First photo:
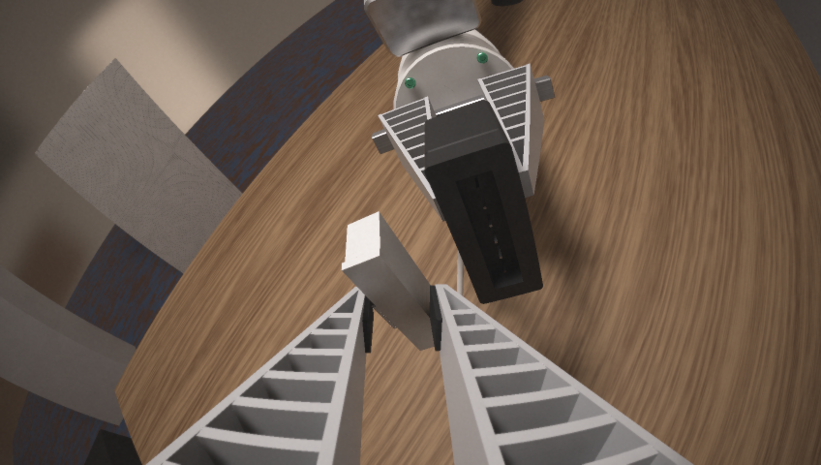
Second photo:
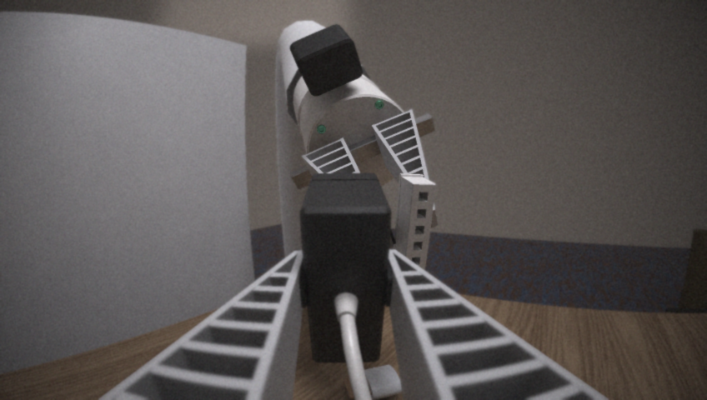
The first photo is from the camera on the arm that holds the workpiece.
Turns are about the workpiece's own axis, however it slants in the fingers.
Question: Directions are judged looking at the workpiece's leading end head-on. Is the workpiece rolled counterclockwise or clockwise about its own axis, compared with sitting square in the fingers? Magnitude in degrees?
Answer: Clockwise, 25°
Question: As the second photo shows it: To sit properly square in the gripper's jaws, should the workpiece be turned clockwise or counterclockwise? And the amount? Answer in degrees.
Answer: Counterclockwise, 25°
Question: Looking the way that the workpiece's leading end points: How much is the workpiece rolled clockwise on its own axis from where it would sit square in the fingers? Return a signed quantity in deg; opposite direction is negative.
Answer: -25
